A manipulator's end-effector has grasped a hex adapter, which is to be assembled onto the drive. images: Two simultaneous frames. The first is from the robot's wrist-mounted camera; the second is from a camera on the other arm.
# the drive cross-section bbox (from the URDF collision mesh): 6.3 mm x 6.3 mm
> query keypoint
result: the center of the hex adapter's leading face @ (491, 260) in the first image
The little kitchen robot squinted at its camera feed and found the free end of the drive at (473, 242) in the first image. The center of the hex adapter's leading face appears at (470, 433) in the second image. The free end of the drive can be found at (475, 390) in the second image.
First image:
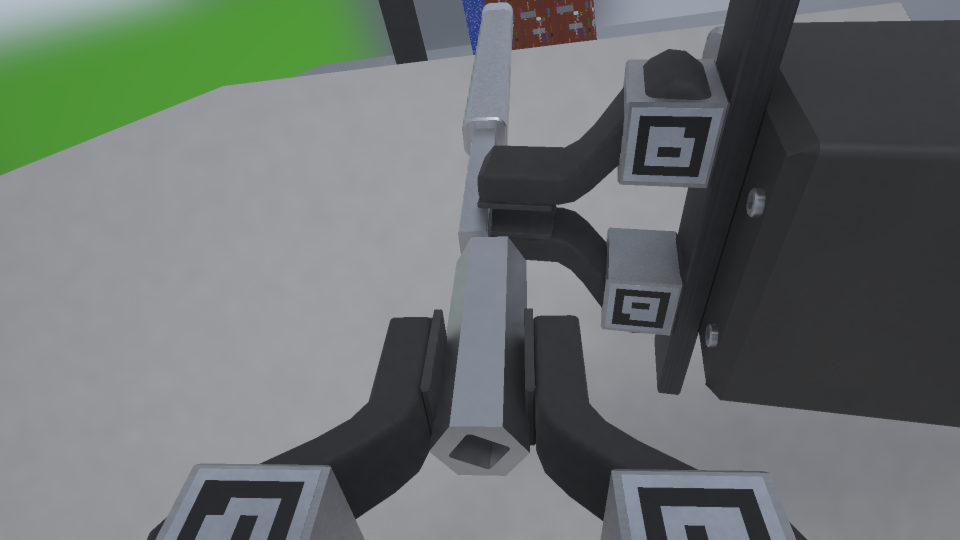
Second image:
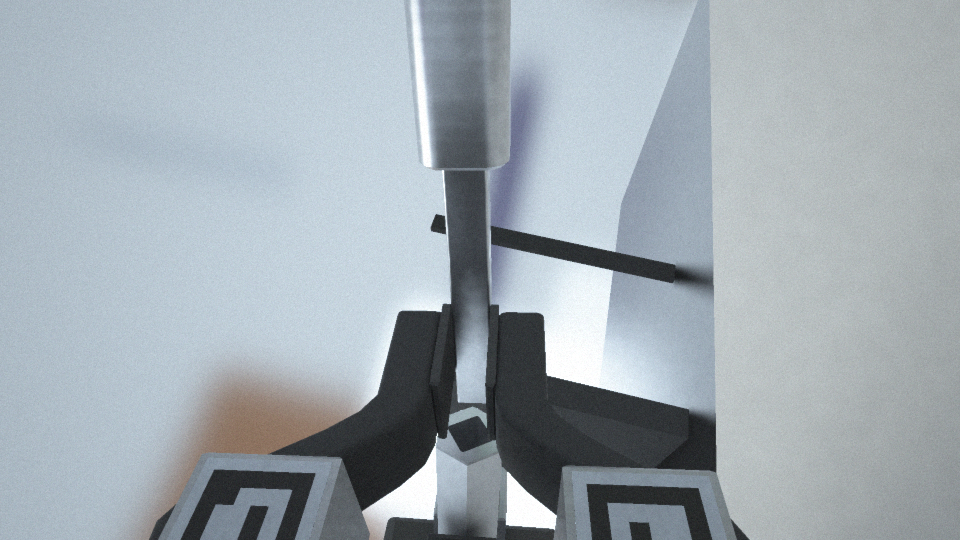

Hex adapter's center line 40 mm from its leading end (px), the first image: (480, 431)
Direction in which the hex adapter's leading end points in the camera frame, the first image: [0.06, -0.63, 0.77]
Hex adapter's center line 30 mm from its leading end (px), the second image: (468, 527)
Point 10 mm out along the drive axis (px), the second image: (477, 427)
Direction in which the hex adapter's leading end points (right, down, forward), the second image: [0.02, -0.85, -0.53]
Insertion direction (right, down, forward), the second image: [-0.03, -0.85, -0.53]
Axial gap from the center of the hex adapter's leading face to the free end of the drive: 7.0 mm
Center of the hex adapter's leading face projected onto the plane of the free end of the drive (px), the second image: (468, 406)
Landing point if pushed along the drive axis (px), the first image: (492, 238)
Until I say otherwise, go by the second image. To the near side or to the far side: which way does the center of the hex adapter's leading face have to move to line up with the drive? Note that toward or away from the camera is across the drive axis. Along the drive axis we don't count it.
Far side
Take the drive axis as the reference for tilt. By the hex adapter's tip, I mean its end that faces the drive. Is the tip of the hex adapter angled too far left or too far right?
Too far right
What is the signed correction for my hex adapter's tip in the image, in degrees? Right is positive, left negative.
-3°
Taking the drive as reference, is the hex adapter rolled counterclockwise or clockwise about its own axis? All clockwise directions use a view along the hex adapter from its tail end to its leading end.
Clockwise
